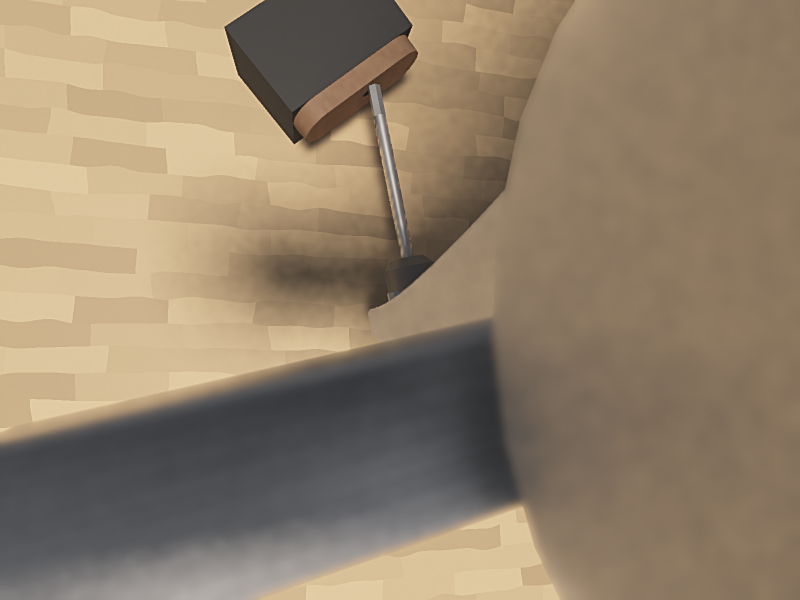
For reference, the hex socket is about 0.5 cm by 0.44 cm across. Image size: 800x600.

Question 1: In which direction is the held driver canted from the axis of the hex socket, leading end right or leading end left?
right

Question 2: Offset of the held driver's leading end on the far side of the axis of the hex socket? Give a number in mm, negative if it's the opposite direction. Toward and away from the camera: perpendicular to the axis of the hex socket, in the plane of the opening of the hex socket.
-4.7

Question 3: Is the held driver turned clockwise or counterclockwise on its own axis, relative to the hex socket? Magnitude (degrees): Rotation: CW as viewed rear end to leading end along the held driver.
Hard to tell from this view: somewhere between 28° clockwise and 7° counterclockwise. A closer look or another angle would help.

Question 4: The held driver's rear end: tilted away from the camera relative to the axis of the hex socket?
no

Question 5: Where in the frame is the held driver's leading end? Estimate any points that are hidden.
(373, 86)

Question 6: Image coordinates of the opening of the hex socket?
(368, 93)

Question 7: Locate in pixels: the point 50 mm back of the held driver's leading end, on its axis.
(403, 238)

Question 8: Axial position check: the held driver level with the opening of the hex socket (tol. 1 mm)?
yes

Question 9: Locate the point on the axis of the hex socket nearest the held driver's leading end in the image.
(370, 95)
